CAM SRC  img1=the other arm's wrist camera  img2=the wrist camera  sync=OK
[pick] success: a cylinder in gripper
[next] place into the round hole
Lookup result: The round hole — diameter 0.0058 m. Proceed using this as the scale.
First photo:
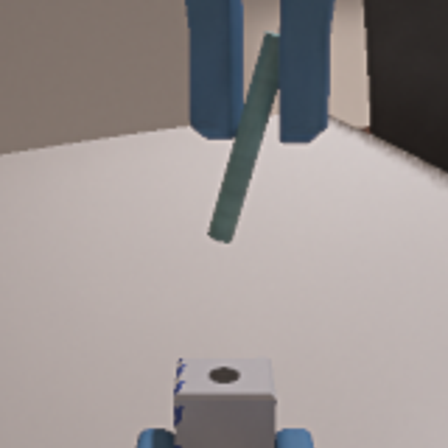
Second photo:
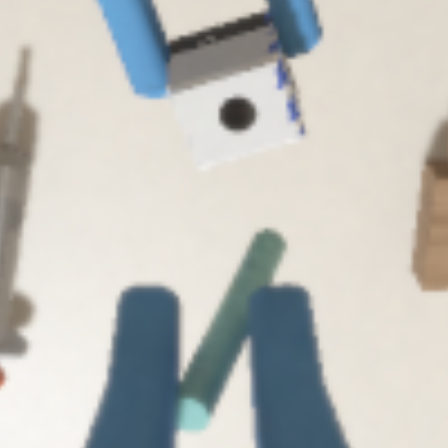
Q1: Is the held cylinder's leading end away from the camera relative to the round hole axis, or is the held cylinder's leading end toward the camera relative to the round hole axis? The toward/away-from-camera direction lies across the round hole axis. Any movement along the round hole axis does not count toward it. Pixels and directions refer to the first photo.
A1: Away

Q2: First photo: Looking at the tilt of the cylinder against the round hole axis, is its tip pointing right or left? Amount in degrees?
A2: Left, 15°

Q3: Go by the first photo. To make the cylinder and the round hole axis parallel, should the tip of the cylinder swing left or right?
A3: Right

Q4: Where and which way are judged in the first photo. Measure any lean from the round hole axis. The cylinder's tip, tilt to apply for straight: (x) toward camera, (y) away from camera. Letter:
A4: x
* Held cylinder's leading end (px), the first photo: (220, 236)
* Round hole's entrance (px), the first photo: (224, 375)
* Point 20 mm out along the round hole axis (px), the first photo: (223, 270)
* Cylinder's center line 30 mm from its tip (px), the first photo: (267, 74)
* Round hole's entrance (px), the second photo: (237, 114)
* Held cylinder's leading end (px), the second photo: (269, 244)
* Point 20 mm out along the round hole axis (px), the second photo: (241, 176)
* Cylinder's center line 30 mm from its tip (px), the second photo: (206, 378)
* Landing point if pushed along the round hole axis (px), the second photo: (261, 168)
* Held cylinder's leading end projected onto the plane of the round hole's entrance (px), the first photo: (220, 349)
